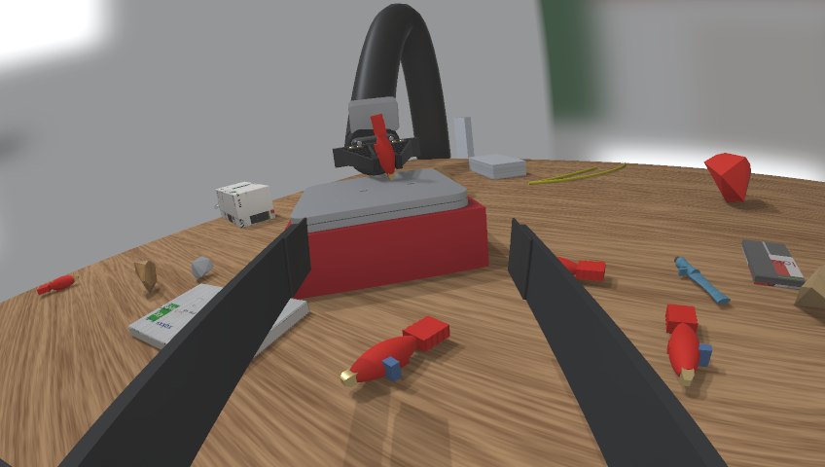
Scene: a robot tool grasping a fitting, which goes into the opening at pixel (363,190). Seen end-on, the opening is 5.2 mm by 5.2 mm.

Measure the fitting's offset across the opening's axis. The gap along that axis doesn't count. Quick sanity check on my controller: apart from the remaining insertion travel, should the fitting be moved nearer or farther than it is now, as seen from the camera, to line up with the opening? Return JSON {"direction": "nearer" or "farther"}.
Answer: {"direction": "nearer"}
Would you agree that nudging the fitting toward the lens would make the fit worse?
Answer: No
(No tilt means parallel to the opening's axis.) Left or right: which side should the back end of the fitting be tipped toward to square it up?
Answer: Right
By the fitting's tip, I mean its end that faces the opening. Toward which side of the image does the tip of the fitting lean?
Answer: Right
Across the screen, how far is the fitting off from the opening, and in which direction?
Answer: 22.1 mm to the right
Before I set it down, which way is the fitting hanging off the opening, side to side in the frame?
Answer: Right
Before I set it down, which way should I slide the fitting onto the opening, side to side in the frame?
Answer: Left
